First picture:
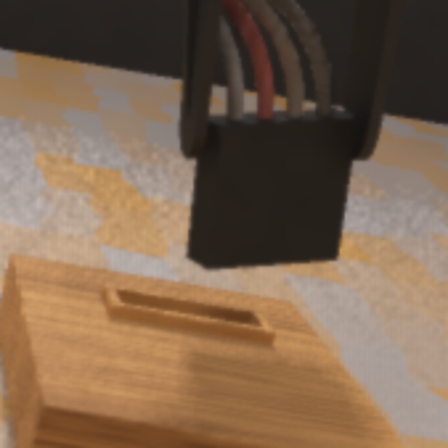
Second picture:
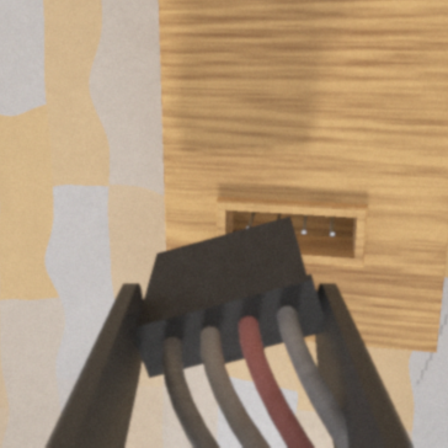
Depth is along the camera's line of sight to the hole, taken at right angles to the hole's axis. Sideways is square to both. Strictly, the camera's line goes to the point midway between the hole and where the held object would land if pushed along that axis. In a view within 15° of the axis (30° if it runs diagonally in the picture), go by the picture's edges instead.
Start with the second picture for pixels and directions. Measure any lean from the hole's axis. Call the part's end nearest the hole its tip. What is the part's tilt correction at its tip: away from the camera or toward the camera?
The tip needs 2° toward the camera.
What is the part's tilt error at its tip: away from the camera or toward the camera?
The tip is off by 2° away from the camera.
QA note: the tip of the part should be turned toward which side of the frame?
Right
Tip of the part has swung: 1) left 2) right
1
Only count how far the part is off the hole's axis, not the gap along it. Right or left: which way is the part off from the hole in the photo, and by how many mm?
Left, 10.7 mm
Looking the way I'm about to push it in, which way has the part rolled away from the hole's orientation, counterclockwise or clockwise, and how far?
Counterclockwise, 17°.
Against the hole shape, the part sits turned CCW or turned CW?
CCW
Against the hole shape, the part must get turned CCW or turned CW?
CW
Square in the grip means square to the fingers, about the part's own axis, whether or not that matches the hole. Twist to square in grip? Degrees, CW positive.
+17°
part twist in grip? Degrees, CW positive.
-17°
